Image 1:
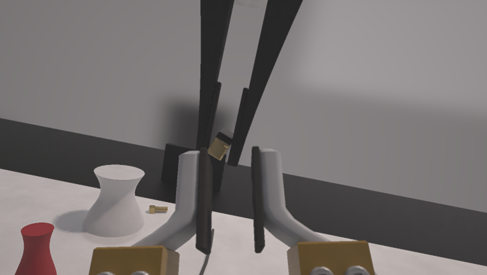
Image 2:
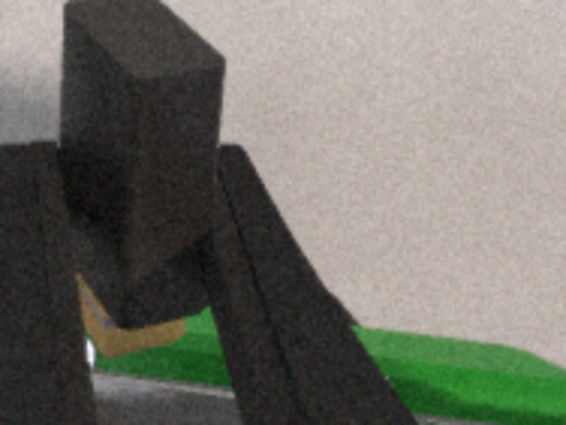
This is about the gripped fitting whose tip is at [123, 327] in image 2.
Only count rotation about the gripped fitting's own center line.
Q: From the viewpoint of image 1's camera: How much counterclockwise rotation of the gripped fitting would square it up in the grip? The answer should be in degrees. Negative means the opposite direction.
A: 19
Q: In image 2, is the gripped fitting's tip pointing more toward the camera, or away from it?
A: away
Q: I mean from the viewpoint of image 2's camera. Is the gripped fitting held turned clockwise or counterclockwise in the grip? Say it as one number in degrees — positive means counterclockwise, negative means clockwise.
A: 19
